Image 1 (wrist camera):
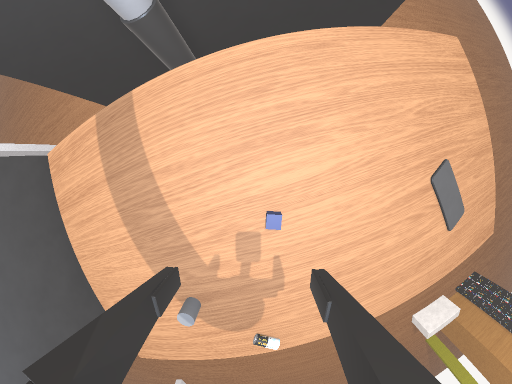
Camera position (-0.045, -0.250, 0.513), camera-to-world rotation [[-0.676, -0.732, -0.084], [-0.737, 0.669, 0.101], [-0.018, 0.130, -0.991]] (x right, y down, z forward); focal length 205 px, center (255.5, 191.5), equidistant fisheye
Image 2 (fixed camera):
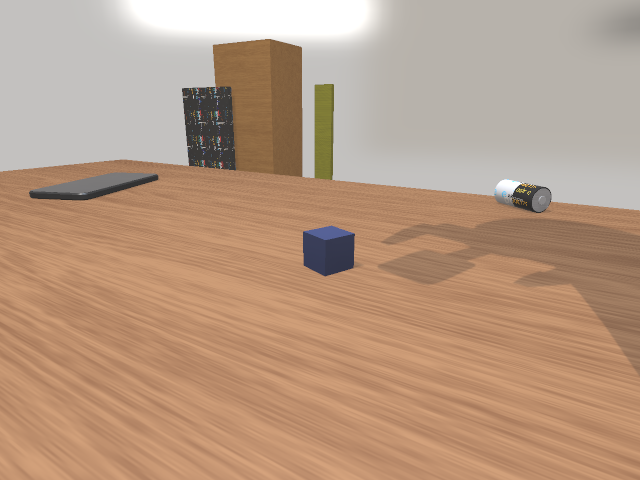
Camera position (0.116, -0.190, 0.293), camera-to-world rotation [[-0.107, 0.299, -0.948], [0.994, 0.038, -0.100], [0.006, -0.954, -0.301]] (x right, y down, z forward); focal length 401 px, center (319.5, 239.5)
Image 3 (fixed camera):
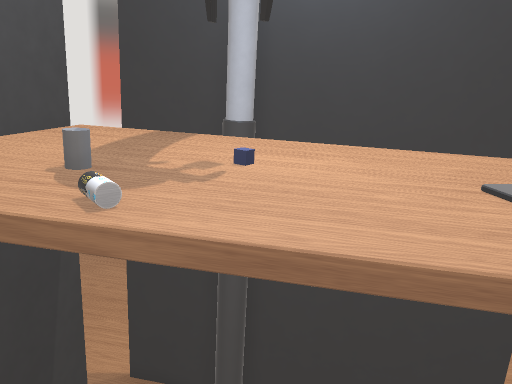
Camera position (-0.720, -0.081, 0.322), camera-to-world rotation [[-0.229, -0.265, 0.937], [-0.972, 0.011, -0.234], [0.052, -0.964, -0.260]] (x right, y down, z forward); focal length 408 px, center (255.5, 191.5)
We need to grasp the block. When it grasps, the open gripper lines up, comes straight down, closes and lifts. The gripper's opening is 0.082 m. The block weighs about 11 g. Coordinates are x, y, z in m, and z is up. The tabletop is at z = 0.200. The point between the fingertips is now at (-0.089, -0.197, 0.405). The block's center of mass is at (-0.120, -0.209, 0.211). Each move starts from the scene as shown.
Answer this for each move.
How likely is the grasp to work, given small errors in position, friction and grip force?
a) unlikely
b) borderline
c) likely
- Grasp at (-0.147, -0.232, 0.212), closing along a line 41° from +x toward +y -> a
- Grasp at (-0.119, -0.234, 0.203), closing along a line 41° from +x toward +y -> a
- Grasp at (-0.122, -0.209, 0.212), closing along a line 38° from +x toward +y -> c
